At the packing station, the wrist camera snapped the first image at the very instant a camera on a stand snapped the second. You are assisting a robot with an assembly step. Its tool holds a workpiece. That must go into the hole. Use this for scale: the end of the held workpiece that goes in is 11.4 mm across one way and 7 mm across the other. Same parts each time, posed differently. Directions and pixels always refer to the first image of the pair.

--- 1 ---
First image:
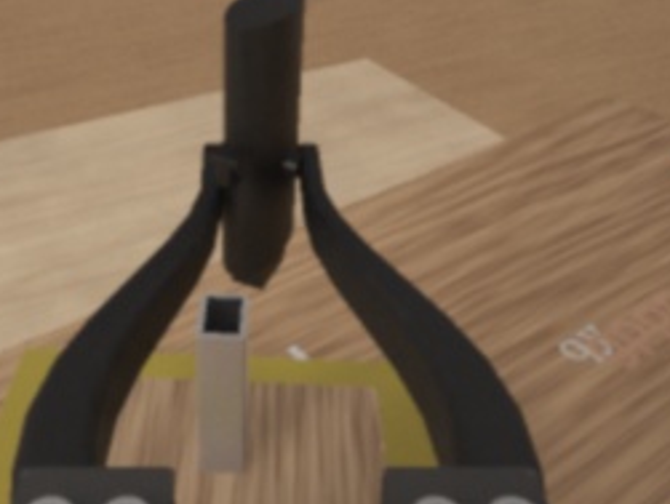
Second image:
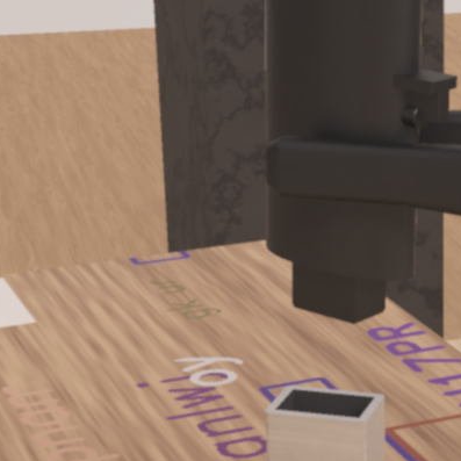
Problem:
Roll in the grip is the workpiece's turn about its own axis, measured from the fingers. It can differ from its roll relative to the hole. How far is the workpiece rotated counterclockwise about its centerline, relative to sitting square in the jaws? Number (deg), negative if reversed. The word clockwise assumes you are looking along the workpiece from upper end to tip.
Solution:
-25

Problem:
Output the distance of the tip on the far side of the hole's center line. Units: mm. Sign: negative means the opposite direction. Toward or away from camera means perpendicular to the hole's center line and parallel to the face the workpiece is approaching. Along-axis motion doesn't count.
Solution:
-0.3

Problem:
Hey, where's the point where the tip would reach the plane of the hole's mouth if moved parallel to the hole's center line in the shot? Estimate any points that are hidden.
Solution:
(257, 315)

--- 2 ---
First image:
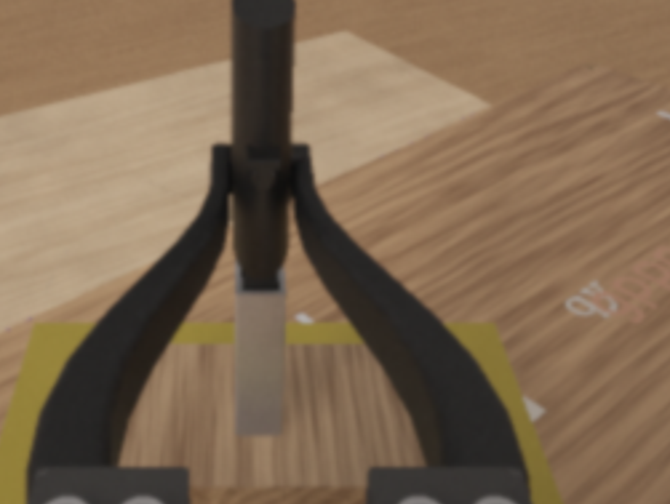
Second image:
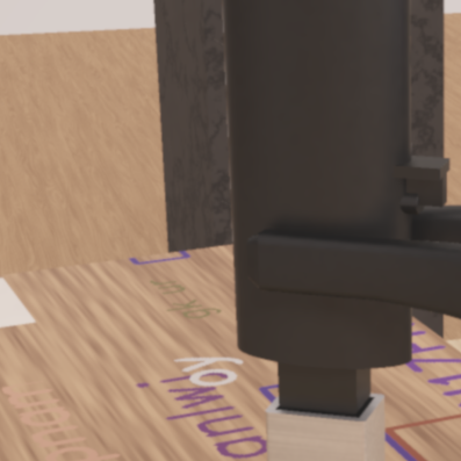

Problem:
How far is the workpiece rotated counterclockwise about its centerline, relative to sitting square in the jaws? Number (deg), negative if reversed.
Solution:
0

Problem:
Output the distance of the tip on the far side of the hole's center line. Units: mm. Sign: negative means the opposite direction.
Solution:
0.0

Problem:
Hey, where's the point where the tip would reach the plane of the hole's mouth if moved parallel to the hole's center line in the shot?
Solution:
(259, 272)

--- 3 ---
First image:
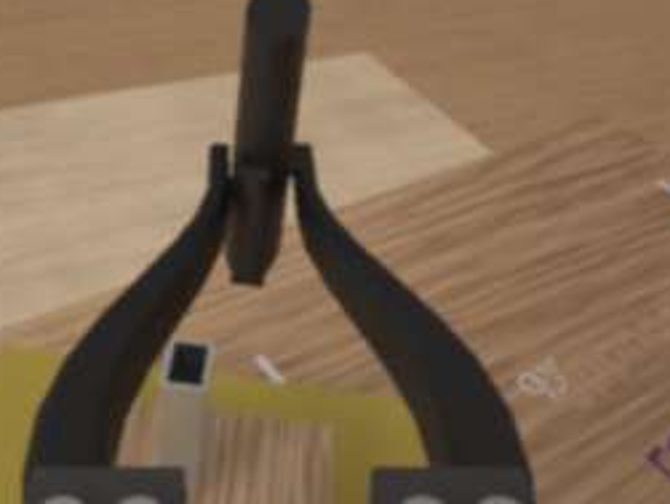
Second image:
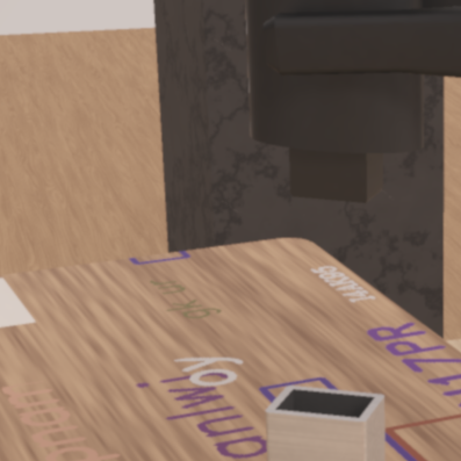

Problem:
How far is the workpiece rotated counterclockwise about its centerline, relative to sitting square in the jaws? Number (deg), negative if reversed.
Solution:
-9

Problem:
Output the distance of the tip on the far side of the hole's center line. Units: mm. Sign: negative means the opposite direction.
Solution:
+0.6

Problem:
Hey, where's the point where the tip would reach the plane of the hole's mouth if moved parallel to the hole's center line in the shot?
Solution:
(239, 366)

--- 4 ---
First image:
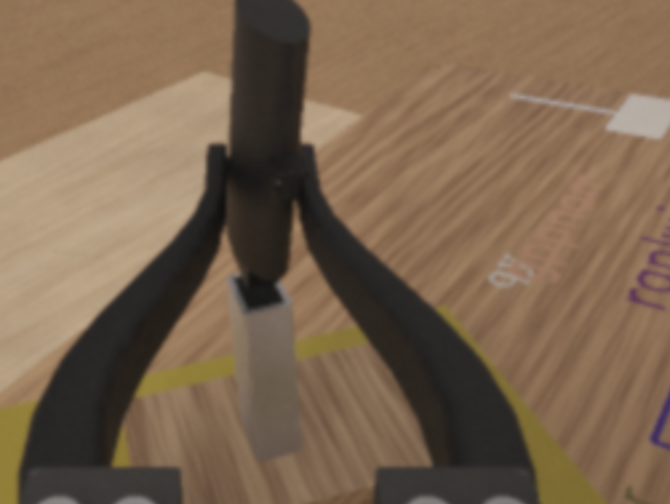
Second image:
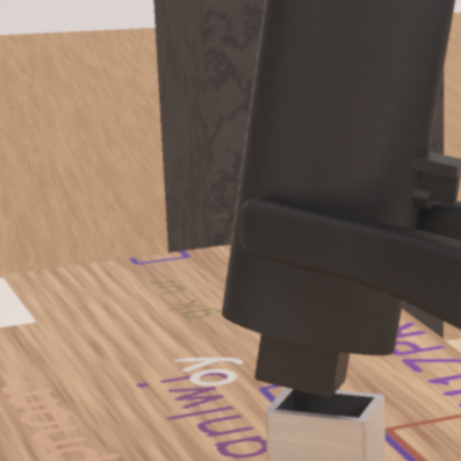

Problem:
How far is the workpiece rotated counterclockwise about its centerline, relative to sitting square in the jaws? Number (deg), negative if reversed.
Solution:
+16

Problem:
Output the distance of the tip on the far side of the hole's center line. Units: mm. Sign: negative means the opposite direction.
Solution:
+3.9

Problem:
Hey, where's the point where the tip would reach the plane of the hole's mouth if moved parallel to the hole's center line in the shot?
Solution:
(255, 279)

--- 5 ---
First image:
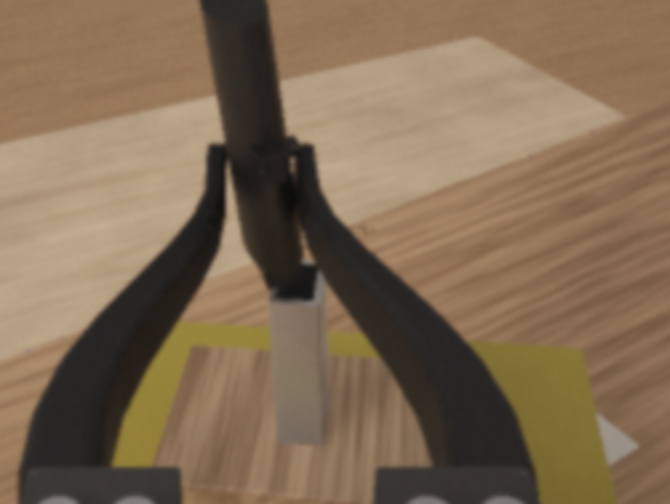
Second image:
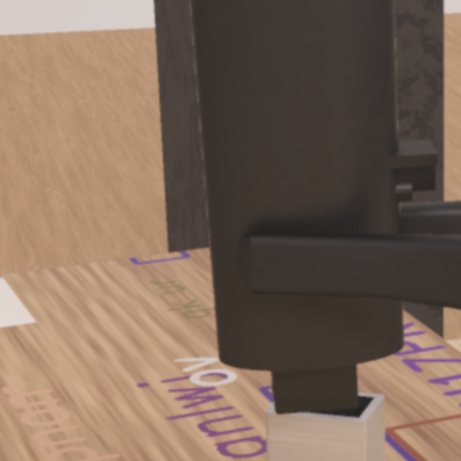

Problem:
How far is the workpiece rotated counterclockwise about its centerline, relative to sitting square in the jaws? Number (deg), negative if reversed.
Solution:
+13

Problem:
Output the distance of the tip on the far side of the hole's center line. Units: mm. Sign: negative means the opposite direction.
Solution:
+0.8

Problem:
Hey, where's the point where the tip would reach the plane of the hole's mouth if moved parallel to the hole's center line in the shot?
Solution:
(277, 279)

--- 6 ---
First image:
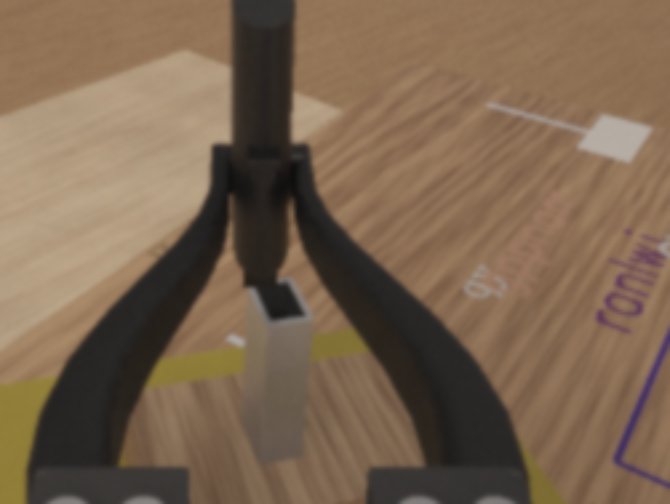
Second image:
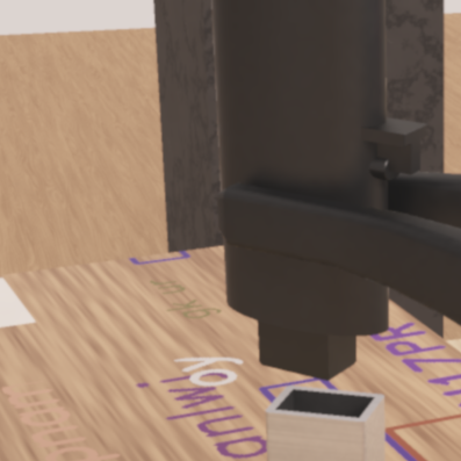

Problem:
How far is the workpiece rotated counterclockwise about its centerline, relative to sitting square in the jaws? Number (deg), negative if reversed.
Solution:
0

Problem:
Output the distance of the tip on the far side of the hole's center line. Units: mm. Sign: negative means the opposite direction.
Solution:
-0.5

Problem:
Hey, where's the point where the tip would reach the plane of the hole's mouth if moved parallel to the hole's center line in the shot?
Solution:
(258, 301)
